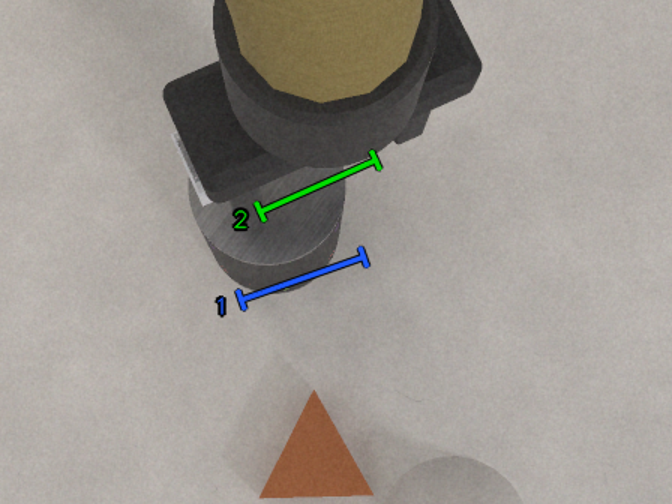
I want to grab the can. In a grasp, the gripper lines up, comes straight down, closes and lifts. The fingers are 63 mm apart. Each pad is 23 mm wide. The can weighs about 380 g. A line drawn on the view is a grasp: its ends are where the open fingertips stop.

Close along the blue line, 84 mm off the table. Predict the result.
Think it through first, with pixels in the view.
Open fingertips: (241, 299) and (363, 257)
Way in: clear.
The fingers overlap it by 26 mm from their tips.
They only catch its edge, so the first finger pushes it aside.
Answer: A finger catches its edge, and pushes it aside.
